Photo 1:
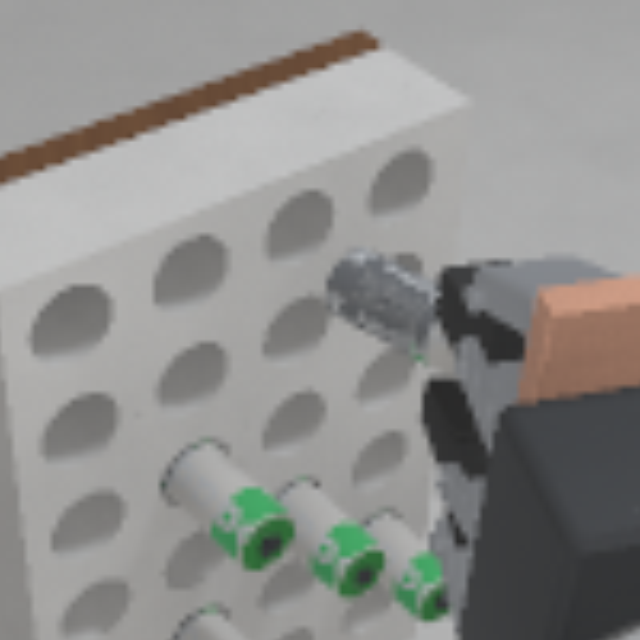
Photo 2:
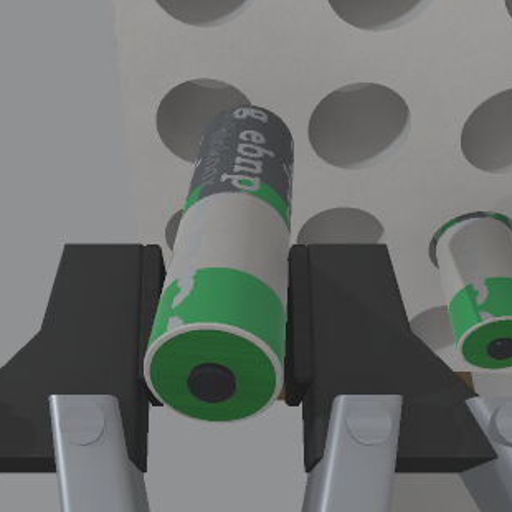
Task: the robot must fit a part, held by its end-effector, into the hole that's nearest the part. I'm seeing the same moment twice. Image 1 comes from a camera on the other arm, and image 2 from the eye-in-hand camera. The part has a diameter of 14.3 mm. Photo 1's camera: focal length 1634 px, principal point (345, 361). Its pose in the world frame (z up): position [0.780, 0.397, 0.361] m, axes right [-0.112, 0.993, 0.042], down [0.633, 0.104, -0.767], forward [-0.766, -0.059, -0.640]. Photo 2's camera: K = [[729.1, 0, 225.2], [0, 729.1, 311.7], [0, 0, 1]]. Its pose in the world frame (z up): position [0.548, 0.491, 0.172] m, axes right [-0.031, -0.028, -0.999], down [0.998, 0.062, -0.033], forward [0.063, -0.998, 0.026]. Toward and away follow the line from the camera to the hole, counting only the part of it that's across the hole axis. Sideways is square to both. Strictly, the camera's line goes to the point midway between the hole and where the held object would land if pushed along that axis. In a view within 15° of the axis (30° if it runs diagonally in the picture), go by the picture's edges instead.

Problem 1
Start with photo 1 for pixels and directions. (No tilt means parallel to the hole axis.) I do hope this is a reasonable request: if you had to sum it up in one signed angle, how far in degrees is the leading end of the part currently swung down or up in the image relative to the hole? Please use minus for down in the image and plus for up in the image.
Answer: -8°

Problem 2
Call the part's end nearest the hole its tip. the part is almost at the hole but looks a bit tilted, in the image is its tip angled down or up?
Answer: its tip is angled down.

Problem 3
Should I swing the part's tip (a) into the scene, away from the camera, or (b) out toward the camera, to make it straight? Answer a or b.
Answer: a

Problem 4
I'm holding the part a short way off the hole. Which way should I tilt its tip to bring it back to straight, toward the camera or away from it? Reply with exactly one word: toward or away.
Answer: away

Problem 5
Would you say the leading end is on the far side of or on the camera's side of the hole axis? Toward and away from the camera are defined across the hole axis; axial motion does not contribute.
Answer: far side

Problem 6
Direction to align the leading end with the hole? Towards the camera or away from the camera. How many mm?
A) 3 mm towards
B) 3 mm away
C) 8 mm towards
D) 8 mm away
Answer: C
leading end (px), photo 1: (348, 280)
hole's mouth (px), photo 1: (300, 229)
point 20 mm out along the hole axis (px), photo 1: (366, 279)
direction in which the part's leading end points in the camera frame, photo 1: [-0.73, -0.42, 0.53]
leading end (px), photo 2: (247, 148)
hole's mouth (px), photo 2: (206, 124)
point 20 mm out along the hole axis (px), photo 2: (198, 201)
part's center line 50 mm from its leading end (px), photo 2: (212, 378)
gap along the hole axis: 11 mm
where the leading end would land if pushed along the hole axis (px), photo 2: (249, 107)
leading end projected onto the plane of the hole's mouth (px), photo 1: (312, 252)

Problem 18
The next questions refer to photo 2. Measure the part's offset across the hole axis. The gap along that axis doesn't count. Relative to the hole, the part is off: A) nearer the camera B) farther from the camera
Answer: A
